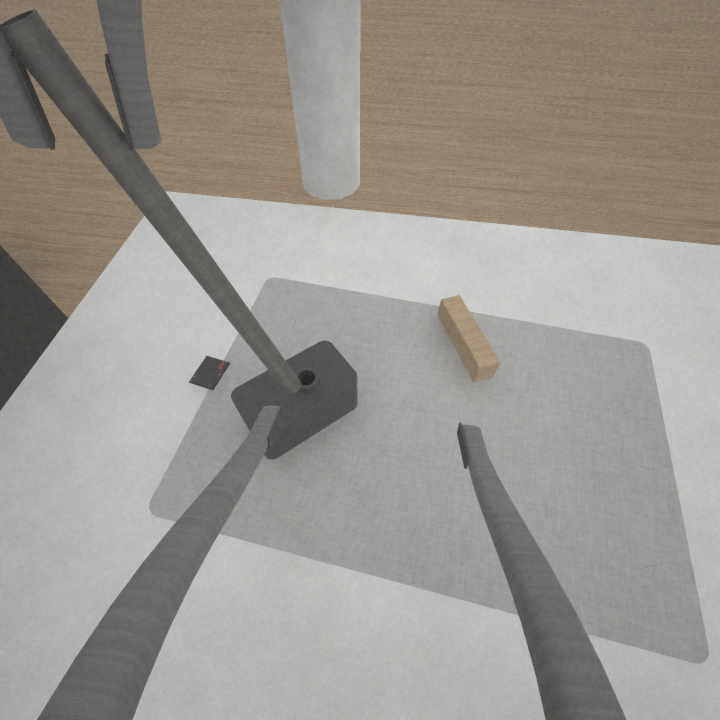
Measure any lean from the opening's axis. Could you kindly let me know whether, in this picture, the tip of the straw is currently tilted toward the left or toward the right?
The tip is tilted toward the right.
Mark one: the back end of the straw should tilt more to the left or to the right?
right
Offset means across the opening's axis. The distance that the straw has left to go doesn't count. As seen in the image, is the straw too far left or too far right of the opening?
Too far left
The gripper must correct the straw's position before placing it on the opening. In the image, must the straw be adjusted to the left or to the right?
To the right
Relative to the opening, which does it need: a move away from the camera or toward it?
away
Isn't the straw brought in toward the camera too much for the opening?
Yes
